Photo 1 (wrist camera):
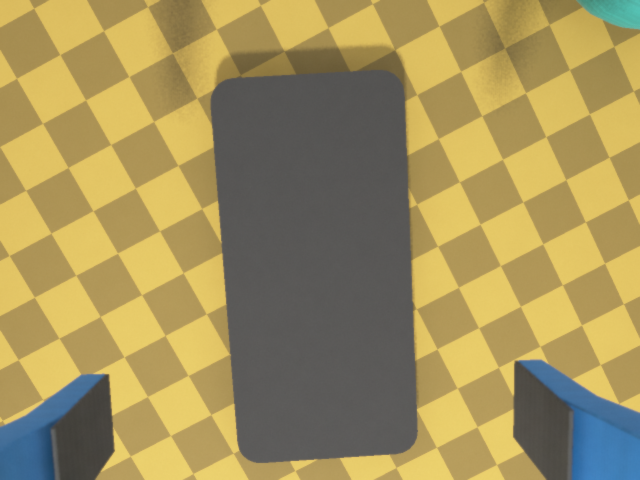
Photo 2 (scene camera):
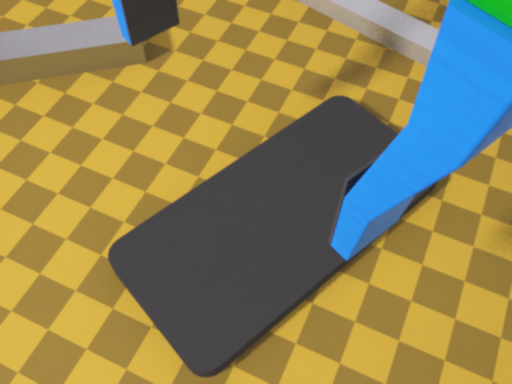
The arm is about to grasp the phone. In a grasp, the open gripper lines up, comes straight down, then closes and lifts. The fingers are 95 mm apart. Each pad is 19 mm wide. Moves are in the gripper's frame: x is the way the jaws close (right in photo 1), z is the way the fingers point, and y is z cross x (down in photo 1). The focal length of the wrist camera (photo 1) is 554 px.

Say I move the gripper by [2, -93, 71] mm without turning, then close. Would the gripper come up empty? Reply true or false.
true

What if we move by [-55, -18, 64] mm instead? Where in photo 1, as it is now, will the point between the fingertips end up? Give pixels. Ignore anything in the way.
[151, 283]

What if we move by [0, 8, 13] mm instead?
[314, 413]
